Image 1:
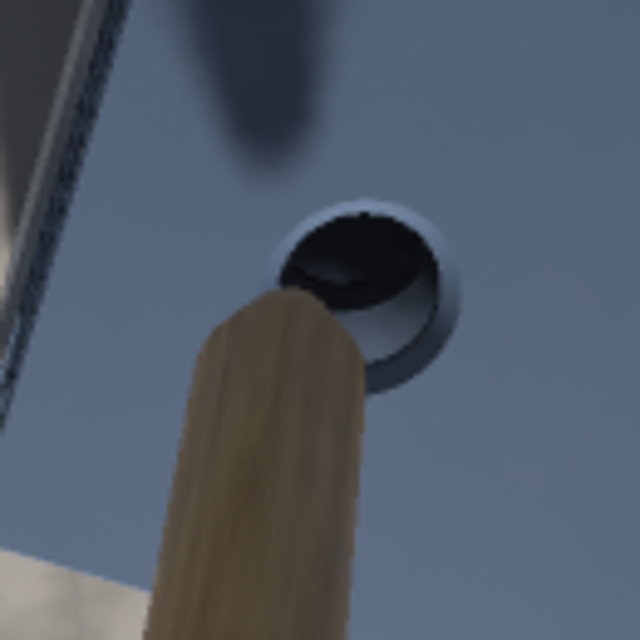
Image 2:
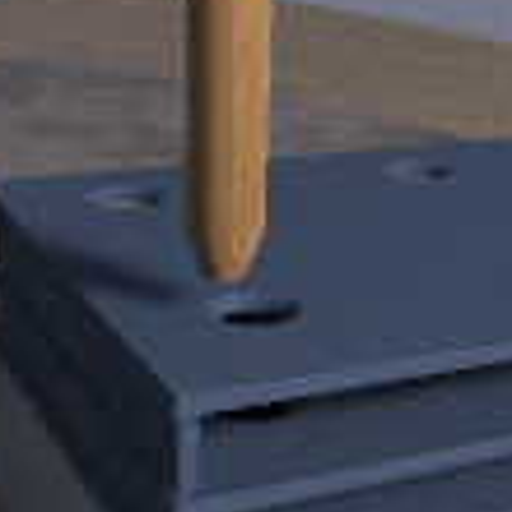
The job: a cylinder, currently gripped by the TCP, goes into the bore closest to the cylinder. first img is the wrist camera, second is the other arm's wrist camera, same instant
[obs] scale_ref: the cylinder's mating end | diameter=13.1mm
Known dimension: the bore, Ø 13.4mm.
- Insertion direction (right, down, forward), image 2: [-0.08, 0.95, 0.30]
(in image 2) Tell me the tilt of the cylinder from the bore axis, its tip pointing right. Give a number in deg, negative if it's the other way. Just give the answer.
0
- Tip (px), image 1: [286, 330]
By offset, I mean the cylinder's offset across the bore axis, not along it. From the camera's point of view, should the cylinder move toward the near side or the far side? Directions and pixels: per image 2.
Toward the far side.
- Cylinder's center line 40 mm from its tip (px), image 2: [228, 51]
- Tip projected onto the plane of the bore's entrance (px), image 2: [222, 314]
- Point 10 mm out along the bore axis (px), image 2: [254, 254]
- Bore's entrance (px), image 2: [253, 308]
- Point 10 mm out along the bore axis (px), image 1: [365, 350]
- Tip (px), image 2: [223, 271]
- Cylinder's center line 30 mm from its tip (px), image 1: [257, 549]
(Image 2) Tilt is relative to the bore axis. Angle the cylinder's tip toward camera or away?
toward
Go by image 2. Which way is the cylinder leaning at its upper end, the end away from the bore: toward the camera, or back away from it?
Toward the camera
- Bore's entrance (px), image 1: [359, 301]
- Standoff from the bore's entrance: 0.0080 m
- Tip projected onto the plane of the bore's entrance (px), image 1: [283, 292]
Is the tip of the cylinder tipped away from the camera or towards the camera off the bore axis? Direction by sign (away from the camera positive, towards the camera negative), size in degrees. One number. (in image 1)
-6
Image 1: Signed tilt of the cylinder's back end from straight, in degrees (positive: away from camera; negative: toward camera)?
+6°
